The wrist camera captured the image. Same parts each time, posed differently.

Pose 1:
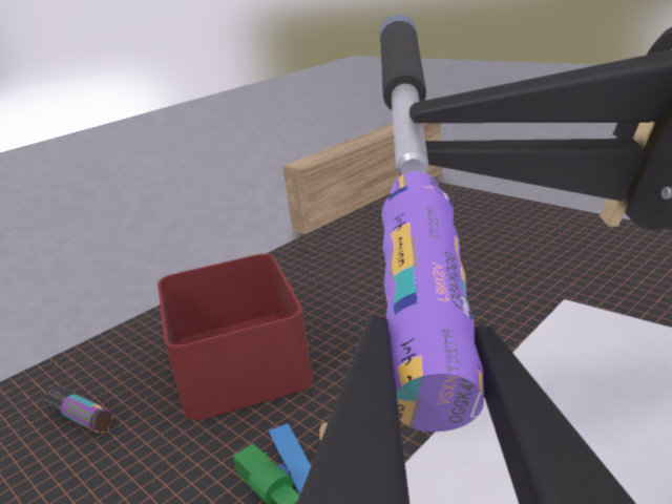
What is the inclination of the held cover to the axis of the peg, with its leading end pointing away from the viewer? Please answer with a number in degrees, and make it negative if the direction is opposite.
0
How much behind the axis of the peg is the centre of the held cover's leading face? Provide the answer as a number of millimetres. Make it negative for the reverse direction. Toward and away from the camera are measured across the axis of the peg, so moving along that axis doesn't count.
0.0
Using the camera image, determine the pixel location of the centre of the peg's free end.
(412, 168)
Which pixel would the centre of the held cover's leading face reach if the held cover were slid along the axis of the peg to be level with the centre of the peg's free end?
(412, 168)
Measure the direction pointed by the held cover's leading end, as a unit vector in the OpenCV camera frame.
[0.04, -0.62, 0.78]

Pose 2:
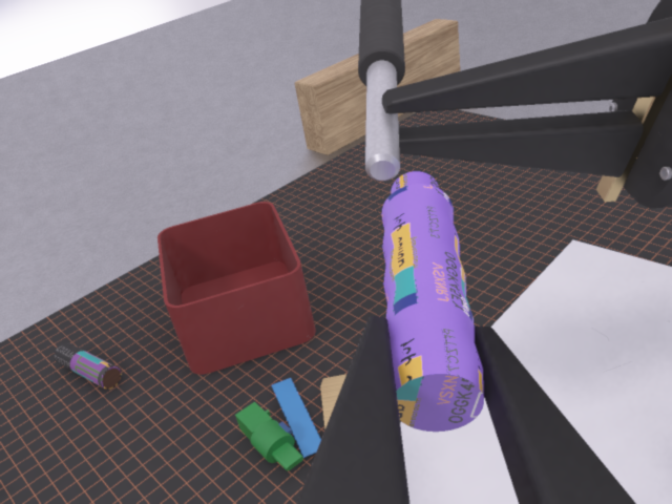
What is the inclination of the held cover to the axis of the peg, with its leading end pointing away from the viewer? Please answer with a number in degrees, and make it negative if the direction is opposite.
8
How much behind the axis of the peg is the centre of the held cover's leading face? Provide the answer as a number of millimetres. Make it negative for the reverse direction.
8.7
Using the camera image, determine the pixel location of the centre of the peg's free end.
(382, 170)
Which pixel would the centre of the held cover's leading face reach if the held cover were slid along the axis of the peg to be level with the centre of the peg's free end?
(414, 189)
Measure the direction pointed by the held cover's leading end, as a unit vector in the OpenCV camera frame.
[0.04, -0.62, 0.78]

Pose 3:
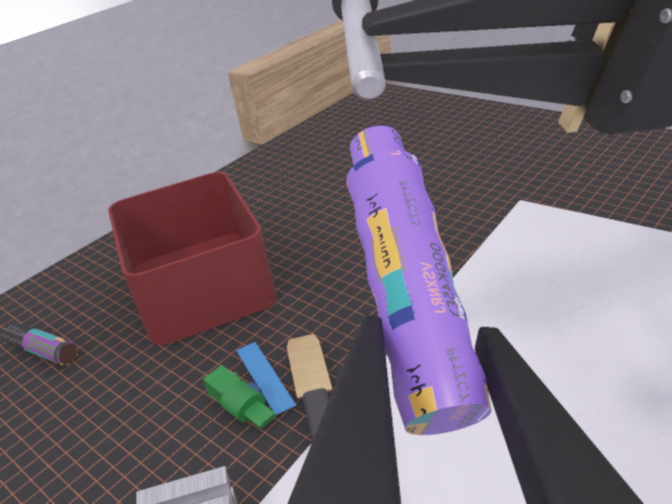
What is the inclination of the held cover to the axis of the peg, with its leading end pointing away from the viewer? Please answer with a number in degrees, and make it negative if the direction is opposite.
-11
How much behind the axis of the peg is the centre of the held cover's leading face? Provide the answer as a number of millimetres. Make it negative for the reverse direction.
2.8
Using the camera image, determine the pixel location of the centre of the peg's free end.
(368, 87)
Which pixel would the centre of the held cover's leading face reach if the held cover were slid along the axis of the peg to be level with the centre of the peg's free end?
(367, 95)
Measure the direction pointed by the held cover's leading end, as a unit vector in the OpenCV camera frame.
[-0.16, -0.83, 0.53]

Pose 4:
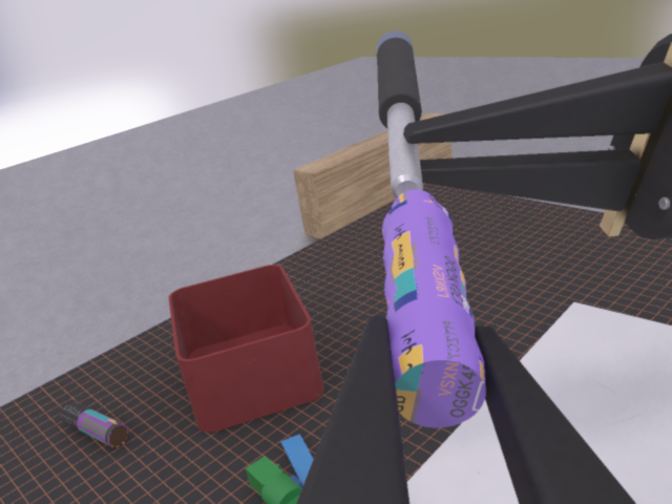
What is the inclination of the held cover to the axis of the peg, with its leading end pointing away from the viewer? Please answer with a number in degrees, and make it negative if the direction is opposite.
7
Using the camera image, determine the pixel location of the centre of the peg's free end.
(407, 190)
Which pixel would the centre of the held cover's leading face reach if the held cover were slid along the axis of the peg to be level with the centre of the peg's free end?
(412, 190)
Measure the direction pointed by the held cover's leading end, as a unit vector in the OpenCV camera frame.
[0.04, -0.53, 0.85]

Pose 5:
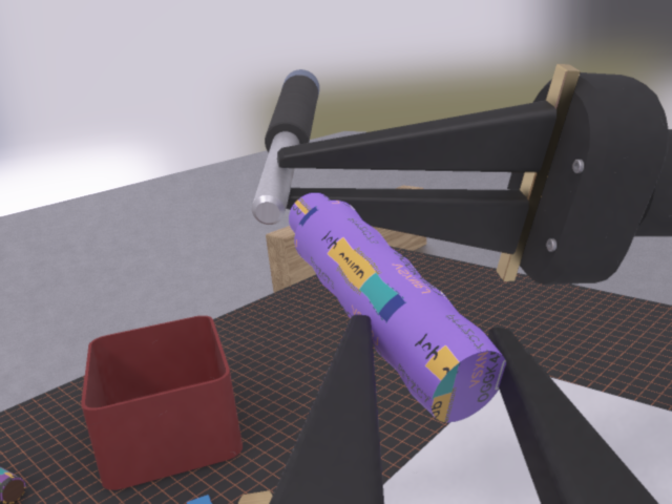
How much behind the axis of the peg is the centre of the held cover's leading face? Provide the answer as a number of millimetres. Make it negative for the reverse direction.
-4.8
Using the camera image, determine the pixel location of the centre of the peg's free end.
(267, 212)
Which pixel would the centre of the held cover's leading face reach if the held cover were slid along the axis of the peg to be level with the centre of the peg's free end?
(311, 208)
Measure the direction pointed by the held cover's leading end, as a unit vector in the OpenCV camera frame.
[-0.44, -0.49, 0.75]

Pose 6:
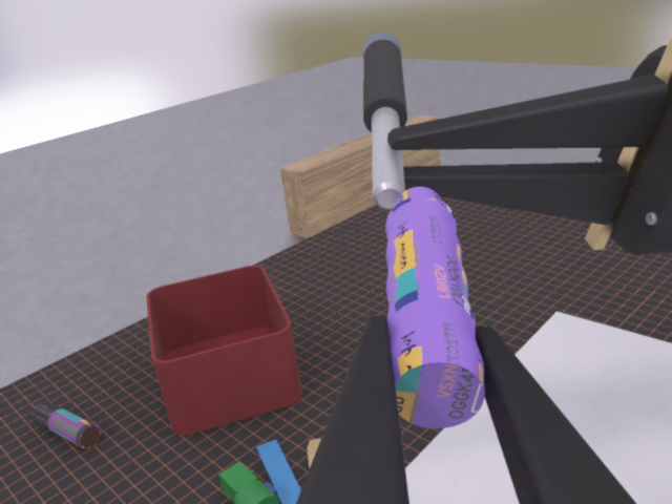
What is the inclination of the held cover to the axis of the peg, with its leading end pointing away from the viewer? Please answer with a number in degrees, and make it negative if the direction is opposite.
6
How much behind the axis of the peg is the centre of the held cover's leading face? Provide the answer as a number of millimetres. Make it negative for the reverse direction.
1.8
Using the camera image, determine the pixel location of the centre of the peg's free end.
(389, 198)
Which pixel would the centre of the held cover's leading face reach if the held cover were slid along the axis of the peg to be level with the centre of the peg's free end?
(418, 200)
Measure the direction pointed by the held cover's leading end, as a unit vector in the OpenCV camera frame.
[0.06, -0.54, 0.84]

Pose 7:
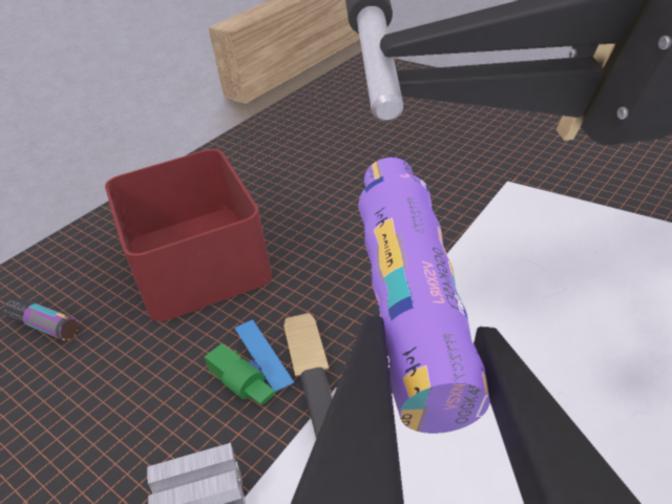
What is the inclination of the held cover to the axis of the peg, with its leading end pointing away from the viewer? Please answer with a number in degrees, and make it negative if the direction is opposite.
7
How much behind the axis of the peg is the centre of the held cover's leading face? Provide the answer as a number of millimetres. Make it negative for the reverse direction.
2.4
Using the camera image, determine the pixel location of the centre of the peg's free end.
(387, 110)
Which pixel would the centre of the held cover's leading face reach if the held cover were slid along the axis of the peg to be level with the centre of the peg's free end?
(378, 117)
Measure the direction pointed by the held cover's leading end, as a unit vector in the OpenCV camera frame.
[-0.09, -0.69, 0.72]

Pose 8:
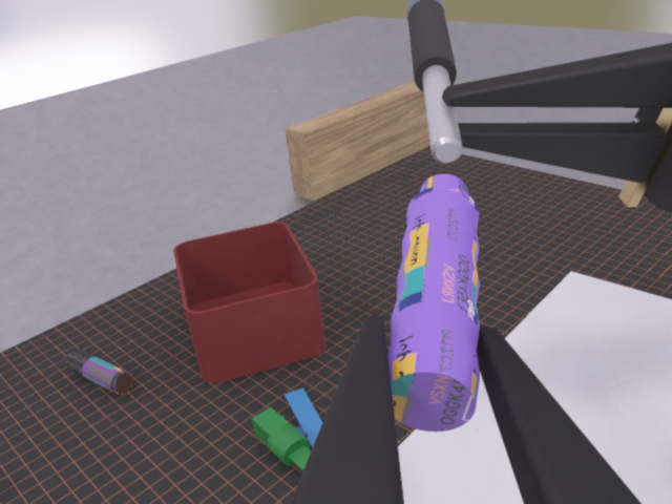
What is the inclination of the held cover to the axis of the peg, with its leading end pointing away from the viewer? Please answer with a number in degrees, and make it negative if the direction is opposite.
5
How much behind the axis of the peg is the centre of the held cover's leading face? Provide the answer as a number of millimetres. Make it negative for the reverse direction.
-1.6
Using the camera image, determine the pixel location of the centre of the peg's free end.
(447, 152)
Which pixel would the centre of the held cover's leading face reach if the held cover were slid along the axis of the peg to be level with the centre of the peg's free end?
(437, 150)
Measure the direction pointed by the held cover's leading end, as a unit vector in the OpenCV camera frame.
[0.17, -0.61, 0.77]
